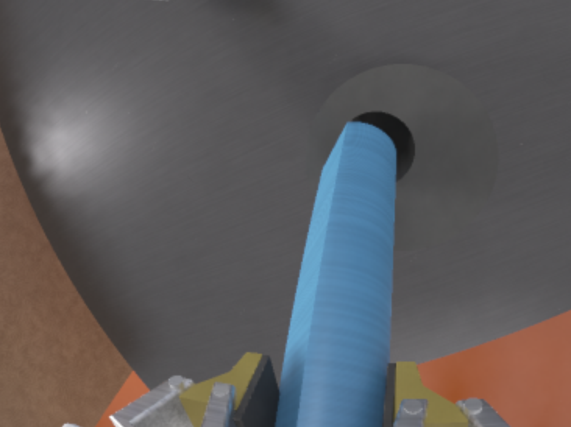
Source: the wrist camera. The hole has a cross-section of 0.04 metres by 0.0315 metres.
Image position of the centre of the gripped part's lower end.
[355, 155]
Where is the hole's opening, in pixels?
[375, 150]
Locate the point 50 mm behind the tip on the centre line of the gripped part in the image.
[343, 236]
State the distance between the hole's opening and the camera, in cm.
19.9 cm
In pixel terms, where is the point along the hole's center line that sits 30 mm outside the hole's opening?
[373, 165]
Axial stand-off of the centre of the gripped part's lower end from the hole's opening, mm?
Hard to tell when looking along the axis: roughly 0 to 20 mm. A side view would help.
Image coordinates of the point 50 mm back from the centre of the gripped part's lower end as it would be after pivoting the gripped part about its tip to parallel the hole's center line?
[344, 187]
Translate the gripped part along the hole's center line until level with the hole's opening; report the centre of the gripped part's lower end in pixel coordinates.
[357, 150]
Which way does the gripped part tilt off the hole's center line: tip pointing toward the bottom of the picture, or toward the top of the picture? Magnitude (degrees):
up, 27°
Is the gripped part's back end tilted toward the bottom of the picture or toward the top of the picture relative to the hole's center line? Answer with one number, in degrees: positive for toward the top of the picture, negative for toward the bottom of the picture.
-27
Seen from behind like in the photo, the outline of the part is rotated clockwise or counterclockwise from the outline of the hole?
clockwise
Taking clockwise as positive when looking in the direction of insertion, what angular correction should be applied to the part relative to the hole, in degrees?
-30°
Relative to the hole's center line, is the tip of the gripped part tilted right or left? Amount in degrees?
right, 2°
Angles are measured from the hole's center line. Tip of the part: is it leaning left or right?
Right.
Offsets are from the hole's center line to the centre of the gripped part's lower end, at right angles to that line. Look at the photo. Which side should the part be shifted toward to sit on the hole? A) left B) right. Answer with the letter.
B
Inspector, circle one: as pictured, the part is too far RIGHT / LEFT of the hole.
Left
